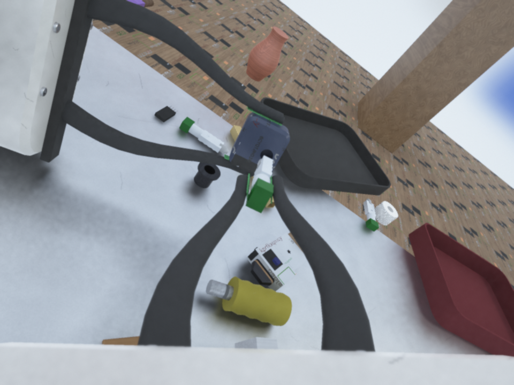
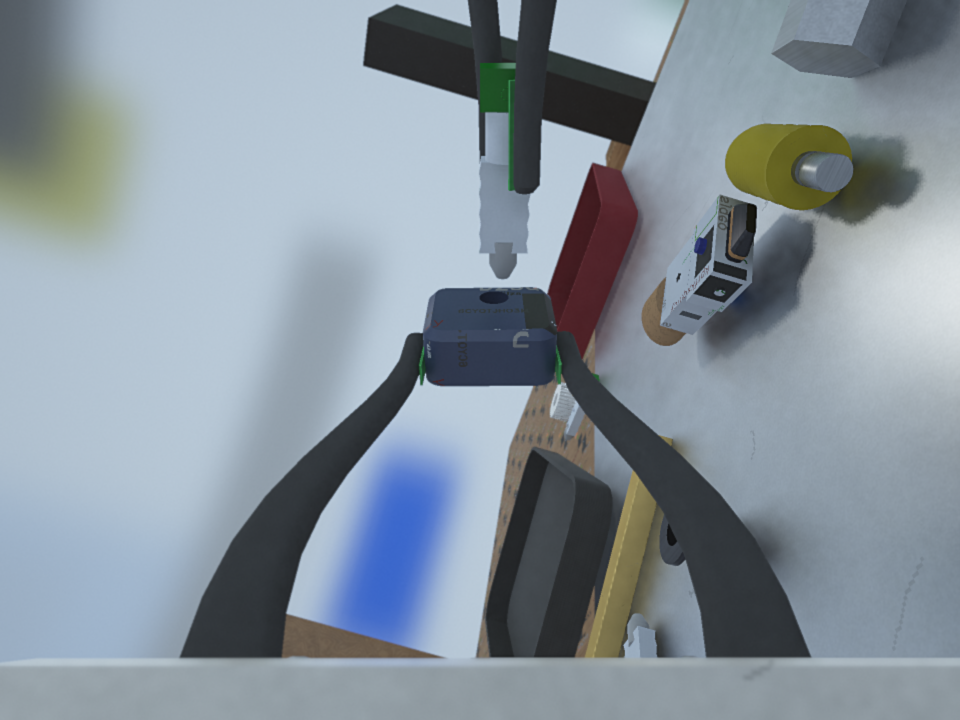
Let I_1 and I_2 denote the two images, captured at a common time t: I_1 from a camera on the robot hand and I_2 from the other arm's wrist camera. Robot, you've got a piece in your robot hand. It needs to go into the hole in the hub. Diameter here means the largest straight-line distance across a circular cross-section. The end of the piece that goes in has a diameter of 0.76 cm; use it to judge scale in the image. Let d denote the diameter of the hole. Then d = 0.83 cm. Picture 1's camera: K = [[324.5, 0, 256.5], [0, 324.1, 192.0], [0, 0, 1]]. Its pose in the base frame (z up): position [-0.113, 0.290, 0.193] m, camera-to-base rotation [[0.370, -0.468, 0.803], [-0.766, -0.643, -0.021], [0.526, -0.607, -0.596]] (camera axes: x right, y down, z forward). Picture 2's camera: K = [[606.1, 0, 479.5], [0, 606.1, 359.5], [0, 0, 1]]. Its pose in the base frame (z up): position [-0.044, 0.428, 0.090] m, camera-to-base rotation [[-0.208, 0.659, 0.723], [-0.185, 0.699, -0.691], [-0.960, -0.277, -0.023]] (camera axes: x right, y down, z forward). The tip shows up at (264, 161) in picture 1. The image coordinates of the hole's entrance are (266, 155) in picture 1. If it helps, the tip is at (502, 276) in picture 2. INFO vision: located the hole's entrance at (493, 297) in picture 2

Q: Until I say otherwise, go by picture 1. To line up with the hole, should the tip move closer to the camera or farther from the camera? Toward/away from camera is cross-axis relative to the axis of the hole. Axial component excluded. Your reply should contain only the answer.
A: closer
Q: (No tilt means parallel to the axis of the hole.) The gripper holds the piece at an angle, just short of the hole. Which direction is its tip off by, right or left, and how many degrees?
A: Right, 2.0 degrees
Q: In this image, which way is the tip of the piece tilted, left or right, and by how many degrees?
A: Right, 2.0 degrees
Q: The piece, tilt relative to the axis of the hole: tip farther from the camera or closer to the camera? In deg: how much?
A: 0.0°
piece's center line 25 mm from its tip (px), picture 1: (262, 177)
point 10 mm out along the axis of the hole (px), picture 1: (266, 160)
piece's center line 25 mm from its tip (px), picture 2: (504, 187)
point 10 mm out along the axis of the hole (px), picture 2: (493, 264)
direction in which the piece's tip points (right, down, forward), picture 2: [0.00, 0.83, 0.55]
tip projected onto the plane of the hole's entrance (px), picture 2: (502, 298)
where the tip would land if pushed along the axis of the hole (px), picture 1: (264, 158)
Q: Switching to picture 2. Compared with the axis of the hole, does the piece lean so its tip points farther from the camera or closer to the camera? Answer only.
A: farther
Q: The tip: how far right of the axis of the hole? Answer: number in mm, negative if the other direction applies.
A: +2.5
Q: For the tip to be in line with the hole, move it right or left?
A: left
